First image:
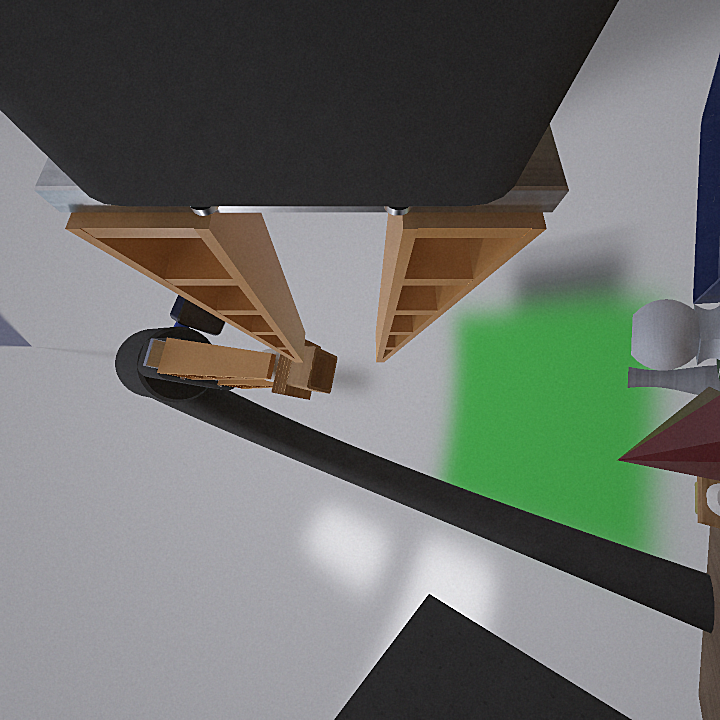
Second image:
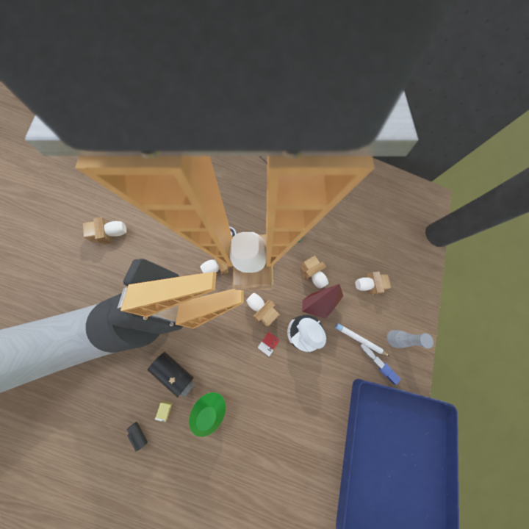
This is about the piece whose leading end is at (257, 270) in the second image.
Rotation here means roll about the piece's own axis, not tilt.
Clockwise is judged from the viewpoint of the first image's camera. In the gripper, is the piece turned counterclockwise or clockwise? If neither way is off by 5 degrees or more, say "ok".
ok
